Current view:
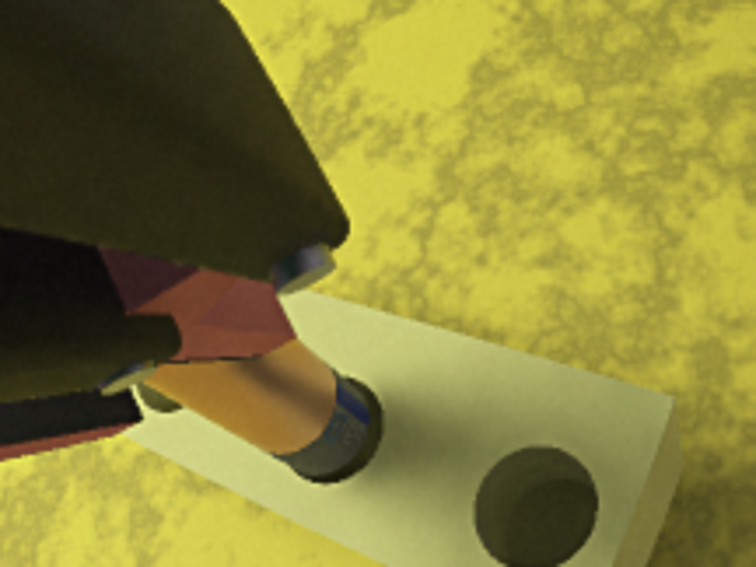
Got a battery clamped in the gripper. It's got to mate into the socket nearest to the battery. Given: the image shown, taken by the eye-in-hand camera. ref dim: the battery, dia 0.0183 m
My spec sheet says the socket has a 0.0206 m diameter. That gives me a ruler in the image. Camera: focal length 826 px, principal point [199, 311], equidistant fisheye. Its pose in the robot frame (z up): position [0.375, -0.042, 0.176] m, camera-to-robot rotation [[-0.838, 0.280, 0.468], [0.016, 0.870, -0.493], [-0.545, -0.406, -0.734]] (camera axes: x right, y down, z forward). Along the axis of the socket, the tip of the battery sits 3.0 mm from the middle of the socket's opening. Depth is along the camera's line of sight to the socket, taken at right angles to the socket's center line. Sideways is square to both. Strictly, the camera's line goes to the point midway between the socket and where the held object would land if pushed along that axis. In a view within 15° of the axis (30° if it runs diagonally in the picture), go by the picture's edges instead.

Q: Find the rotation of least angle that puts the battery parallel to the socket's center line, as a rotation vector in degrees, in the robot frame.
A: [0, 0, 0]

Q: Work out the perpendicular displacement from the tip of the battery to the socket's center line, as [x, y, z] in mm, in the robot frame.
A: [-0.4, -0.3, 0.0]

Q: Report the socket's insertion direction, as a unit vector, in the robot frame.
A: [0.00, 0.00, -1.00]

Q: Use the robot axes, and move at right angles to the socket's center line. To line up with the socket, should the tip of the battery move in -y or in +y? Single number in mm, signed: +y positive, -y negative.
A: -0.3
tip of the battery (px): [322, 426]
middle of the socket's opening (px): [331, 429]
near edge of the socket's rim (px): [372, 457]
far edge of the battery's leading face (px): [287, 402]
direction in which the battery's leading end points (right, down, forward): [0.54, 0.41, 0.73]
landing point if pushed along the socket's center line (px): [329, 431]
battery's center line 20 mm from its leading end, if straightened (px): [268, 389]
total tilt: 0°
